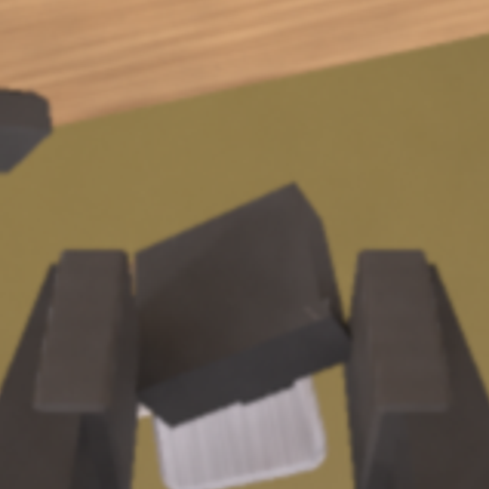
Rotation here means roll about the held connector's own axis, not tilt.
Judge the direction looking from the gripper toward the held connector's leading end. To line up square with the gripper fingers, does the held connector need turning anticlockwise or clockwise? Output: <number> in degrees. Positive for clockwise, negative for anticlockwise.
27.6
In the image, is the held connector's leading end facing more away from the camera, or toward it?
away
